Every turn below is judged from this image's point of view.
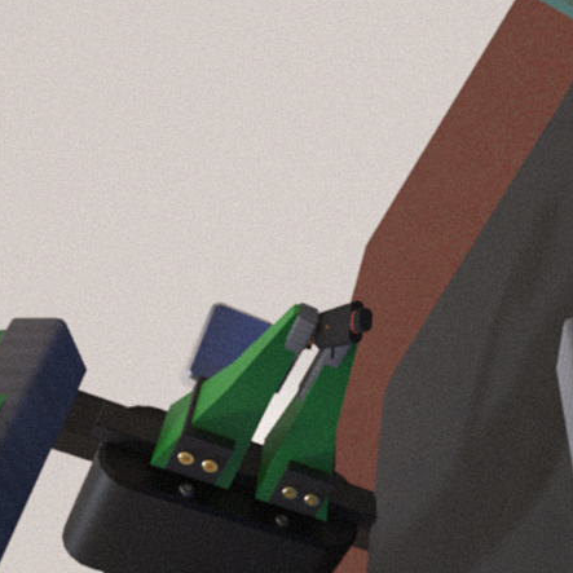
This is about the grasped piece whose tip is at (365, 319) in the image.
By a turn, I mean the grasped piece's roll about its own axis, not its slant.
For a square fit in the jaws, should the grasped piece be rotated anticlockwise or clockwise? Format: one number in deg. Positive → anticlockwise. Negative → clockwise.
-17.2
